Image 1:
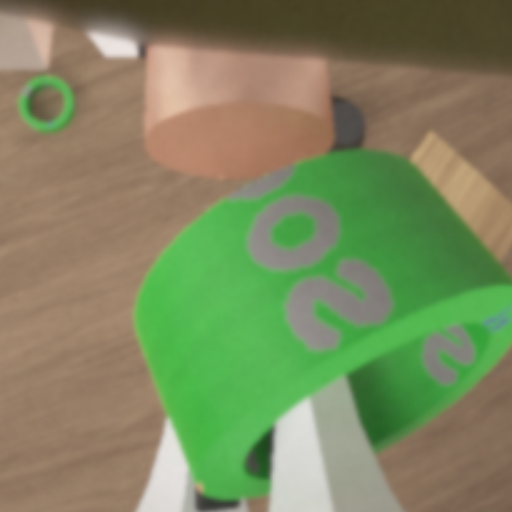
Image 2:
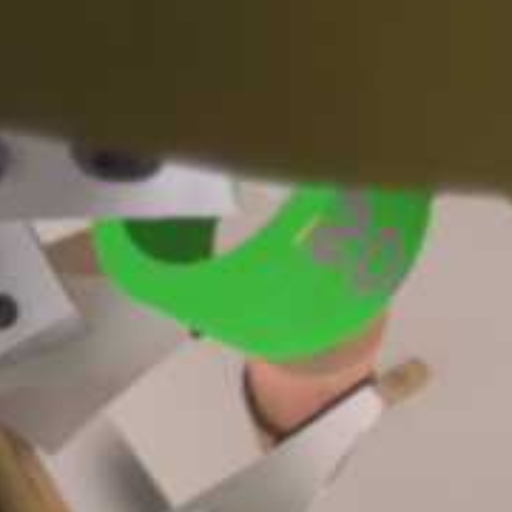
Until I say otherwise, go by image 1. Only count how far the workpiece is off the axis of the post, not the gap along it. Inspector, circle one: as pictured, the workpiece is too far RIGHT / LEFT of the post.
Right

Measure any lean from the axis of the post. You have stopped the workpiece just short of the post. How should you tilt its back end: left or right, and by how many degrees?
Left, 22.4°

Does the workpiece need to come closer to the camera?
Yes.

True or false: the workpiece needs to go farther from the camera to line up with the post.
False

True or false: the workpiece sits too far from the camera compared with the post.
True

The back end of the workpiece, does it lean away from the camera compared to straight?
No

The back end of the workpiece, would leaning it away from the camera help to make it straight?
Yes

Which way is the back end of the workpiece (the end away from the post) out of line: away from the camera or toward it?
Toward it
